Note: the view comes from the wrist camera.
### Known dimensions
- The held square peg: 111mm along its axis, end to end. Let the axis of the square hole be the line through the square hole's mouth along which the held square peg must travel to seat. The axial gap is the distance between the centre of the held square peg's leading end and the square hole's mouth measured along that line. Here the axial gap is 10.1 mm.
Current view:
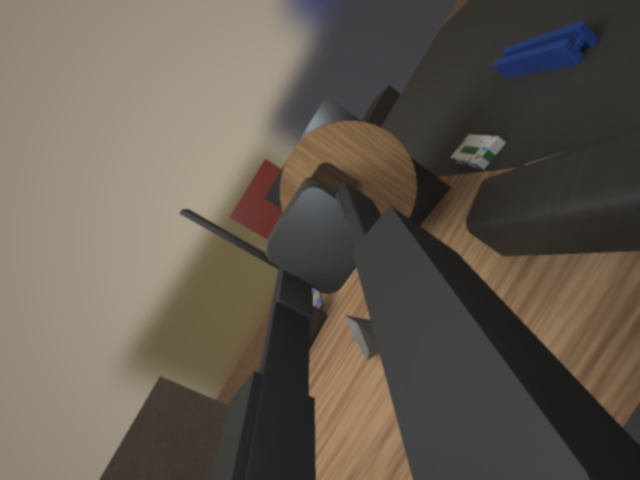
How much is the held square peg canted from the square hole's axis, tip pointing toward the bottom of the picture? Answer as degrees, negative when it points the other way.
8
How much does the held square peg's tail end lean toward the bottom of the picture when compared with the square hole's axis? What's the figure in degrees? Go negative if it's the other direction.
-8
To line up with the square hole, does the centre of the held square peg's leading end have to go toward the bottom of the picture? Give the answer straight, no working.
No
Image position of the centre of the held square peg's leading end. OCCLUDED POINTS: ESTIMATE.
(315, 209)
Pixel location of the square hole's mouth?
(331, 194)
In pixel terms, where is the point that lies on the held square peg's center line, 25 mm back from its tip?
(316, 213)
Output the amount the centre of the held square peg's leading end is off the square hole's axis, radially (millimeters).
16
